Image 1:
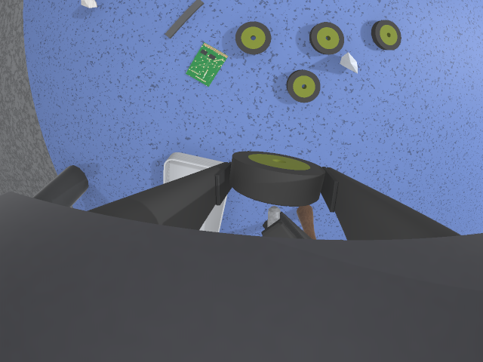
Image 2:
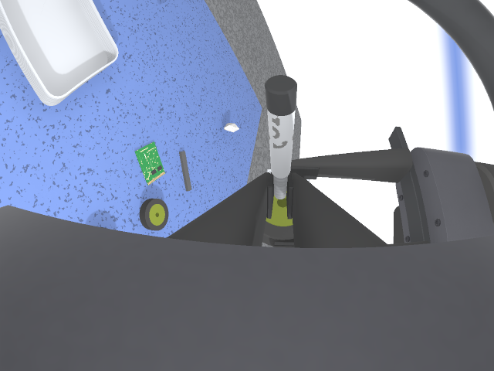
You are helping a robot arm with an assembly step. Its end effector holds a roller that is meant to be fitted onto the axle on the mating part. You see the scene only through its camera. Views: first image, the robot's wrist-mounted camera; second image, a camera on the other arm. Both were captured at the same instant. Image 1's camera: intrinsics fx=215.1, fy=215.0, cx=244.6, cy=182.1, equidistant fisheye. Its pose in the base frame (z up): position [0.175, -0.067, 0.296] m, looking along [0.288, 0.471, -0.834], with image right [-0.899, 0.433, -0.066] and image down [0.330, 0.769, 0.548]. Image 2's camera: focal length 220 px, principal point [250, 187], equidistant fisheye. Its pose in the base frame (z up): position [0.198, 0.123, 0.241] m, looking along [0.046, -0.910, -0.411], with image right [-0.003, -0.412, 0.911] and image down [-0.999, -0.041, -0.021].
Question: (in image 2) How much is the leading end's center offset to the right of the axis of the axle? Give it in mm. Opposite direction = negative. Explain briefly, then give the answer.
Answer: Leading end at [282, 202], axle at [280, 194]
Gap along the axis ≈ 11.7 mm
Pushed straight on, it lands at [283, 194]
Its miss has a component of 3.1 px to the right
Scale that way ≈ 1.79 px/mm
Offset = 3.1 / 1.79 = 1.7 mm
So: +1.7
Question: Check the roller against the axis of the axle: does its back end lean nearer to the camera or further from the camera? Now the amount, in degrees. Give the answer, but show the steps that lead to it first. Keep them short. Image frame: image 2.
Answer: Leading end at [282, 202]
10 mm back along its center line: [282, 210]
If it were straight, that would be at [282, 208]
The difference has a component of 1.9 px nearer to the camera
At about 1.45 px/mm, that's 1.9 / 1.45 = 1.3 mm
Its back end leans asin(1.3 / 10) = 7° that way, so its leading end points further from the camera
So: Nearer, 7 deg
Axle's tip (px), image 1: [274, 207]
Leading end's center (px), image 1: [274, 187]
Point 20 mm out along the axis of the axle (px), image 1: [276, 171]
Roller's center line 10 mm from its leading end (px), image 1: [277, 169]
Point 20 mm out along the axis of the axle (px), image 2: [279, 207]
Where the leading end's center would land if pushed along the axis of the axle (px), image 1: [273, 208]
